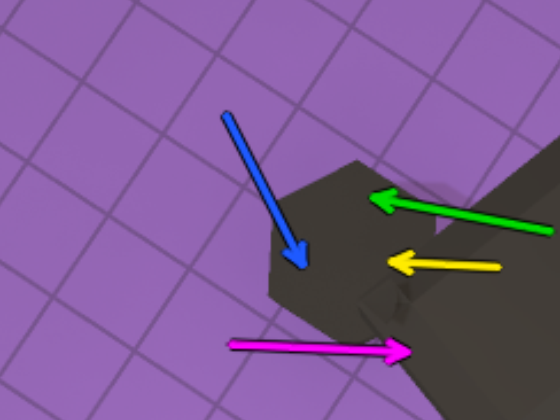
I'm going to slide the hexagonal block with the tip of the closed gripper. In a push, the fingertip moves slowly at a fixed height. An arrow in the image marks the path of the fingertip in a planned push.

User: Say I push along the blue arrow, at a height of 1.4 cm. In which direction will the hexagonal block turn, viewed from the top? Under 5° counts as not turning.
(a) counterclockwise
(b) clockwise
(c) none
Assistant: a
